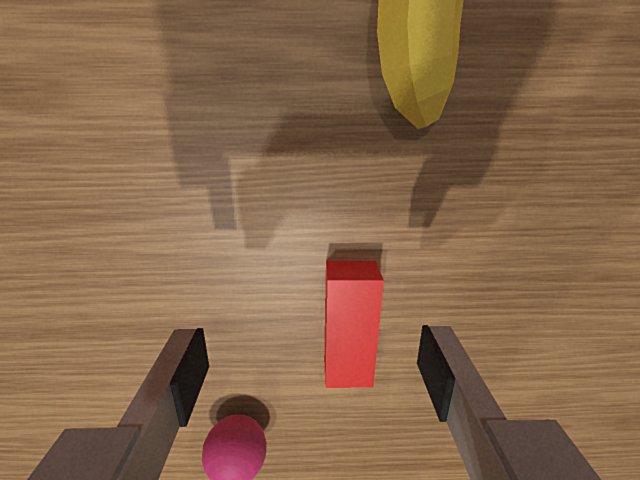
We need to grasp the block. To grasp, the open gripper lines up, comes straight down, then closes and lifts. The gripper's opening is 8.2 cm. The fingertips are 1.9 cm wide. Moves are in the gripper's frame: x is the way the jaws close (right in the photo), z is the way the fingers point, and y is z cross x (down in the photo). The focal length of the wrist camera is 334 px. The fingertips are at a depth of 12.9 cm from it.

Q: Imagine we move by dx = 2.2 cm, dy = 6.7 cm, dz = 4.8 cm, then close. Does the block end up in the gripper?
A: Yes.

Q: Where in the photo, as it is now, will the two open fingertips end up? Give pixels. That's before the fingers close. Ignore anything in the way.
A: [282, 381] and [419, 378]

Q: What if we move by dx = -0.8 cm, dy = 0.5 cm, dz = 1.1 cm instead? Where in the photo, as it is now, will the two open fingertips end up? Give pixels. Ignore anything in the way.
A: [196, 339] and [390, 336]

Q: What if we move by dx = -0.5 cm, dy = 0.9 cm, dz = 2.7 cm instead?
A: [214, 322] and [388, 320]

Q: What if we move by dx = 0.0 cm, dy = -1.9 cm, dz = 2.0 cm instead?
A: [215, 278] and [410, 276]

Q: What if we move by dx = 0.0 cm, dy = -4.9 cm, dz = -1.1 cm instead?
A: [173, 240] and [449, 238]
